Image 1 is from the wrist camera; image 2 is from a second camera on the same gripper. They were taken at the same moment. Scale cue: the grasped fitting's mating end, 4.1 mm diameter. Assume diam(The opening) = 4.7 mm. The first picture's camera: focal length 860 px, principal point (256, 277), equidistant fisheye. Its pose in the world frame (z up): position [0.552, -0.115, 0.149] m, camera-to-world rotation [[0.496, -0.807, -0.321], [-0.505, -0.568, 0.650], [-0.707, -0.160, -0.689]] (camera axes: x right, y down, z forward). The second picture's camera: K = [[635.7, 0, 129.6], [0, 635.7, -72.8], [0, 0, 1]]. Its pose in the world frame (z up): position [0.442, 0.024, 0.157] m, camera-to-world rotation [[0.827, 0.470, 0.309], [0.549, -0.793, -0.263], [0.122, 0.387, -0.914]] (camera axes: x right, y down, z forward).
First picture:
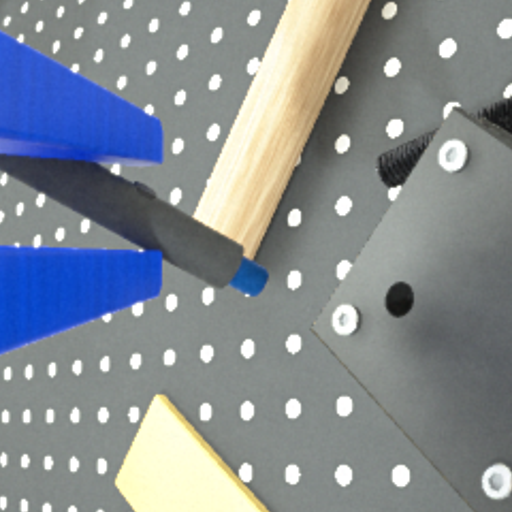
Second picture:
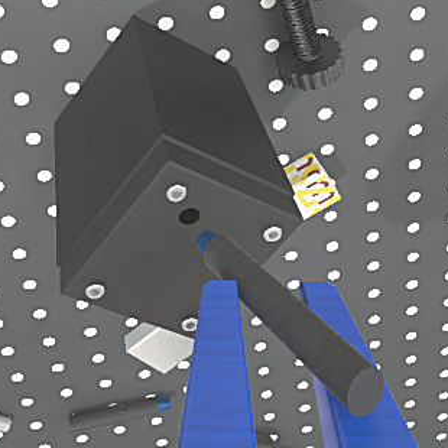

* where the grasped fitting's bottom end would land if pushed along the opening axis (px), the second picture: (188, 178)
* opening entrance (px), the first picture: (399, 299)

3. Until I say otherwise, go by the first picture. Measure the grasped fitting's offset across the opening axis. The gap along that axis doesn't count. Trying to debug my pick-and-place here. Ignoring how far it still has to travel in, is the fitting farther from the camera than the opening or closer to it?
Farther

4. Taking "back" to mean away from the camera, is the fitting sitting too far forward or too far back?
too far back

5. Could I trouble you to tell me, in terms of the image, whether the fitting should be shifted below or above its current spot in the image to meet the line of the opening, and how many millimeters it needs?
Above, 2.0 mm

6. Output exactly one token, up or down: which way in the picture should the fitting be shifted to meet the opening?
up
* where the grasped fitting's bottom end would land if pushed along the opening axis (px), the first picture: (336, 300)
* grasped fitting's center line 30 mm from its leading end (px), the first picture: (49, 167)
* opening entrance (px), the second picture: (189, 216)
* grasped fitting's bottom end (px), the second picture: (205, 239)

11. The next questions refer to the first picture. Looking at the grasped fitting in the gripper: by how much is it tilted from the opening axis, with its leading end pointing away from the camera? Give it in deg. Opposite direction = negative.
-21.1

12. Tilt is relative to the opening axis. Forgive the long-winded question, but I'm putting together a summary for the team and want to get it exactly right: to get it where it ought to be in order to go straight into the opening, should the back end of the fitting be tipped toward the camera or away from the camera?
Toward
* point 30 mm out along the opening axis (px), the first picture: (231, 259)
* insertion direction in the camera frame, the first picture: [0.71, 0.16, 0.69]
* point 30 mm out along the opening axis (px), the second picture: (226, 357)
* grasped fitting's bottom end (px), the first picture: (260, 283)

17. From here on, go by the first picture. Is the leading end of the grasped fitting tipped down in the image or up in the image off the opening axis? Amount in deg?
down, 15.1°

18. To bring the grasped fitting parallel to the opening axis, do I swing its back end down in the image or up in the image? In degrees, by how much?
down, 15.1°
